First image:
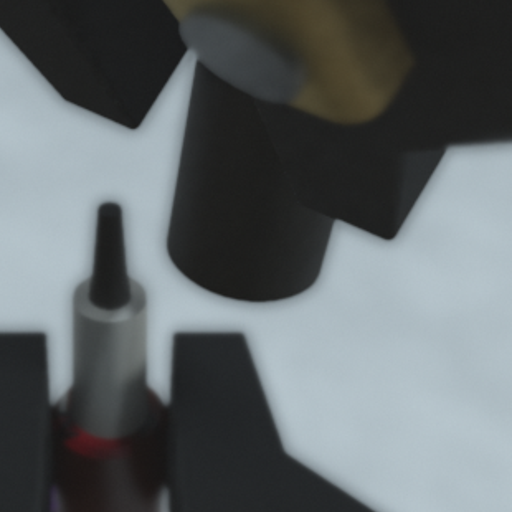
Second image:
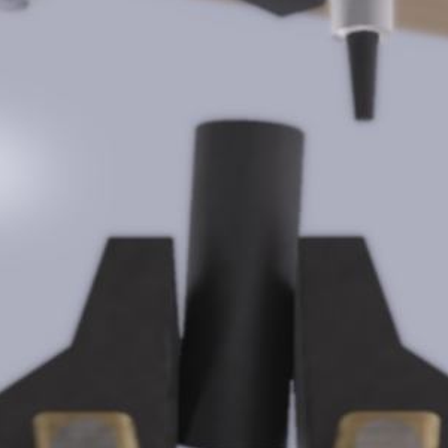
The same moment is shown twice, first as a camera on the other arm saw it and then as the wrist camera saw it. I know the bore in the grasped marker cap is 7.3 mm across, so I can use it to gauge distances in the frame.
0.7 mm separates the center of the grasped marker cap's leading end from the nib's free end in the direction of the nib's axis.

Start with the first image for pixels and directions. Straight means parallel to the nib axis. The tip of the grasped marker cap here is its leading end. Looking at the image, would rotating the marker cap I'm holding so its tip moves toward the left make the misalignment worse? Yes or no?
Yes

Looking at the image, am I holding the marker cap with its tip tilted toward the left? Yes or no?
Yes

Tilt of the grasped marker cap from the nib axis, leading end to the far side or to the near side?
Near side

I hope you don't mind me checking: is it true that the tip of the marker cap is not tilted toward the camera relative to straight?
No

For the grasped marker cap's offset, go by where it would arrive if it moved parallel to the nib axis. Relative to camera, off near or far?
Near

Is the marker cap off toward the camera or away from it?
toward

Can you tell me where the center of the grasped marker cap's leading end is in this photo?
(242, 256)

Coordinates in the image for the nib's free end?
(109, 208)

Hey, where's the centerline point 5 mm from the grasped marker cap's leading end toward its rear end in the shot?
(257, 189)

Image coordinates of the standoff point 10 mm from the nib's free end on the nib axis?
(109, 76)

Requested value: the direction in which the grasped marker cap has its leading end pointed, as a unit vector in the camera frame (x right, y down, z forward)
[-0.10, 0.76, 0.64]

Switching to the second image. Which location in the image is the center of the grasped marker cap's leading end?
(250, 128)

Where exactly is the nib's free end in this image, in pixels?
(364, 119)

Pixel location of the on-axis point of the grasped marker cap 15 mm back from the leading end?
(240, 295)

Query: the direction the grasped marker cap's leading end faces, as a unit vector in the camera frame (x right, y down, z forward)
[0.06, -1.00, 0.08]

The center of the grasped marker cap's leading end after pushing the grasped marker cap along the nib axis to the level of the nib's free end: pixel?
(250, 121)

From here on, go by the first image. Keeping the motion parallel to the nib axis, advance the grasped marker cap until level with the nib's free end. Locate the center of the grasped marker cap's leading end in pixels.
(242, 264)

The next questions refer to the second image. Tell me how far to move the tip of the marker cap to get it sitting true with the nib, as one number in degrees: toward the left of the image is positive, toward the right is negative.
4°

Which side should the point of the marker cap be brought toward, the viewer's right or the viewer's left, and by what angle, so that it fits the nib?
The viewer's left, 4°
